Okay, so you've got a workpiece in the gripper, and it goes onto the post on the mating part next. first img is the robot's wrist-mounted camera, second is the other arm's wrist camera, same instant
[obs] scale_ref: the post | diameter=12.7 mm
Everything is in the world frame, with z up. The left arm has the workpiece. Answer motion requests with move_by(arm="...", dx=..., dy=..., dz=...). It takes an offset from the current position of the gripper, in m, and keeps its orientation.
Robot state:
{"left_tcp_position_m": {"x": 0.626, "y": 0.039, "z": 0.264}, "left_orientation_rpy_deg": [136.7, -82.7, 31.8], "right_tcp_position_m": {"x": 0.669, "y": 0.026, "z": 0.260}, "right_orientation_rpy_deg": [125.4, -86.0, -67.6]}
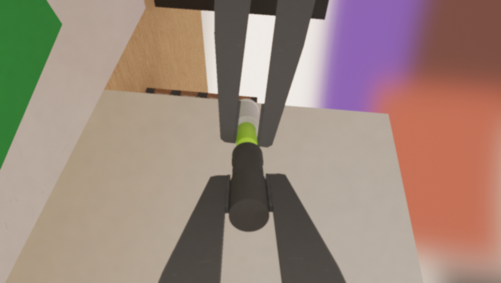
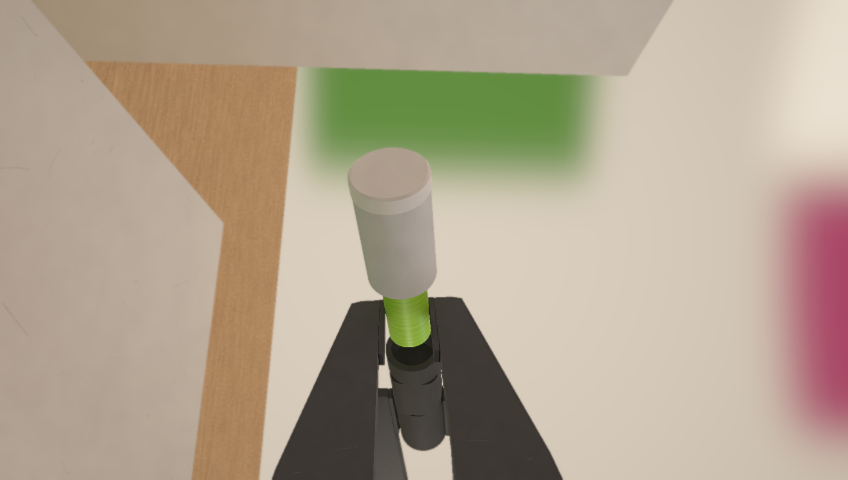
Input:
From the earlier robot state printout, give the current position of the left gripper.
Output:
{"x": 0.626, "y": 0.039, "z": 0.264}
